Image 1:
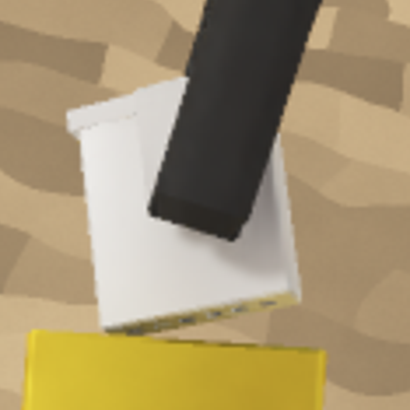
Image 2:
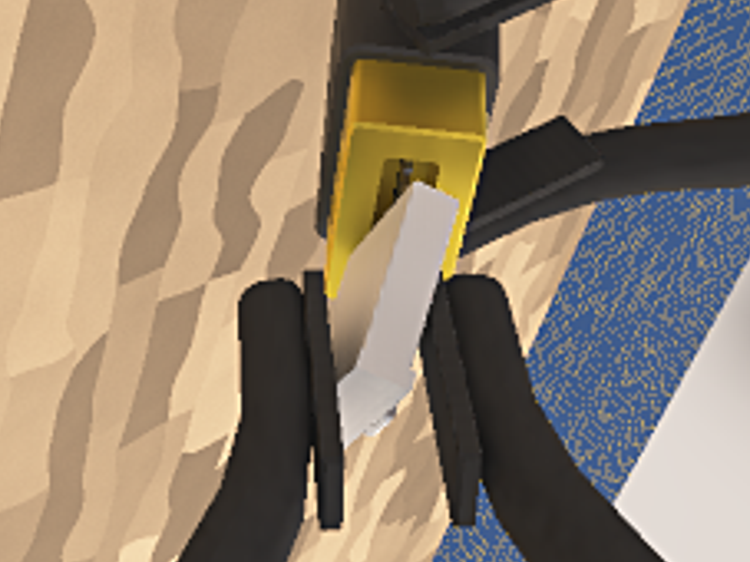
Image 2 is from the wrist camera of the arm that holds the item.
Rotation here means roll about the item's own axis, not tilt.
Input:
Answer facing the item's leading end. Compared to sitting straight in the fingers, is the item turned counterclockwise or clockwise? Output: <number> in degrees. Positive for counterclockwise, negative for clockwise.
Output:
18

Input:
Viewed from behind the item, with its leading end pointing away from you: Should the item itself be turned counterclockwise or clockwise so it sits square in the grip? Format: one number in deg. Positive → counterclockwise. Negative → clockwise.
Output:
18

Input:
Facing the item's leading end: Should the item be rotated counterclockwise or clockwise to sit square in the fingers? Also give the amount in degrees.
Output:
clockwise, 18°
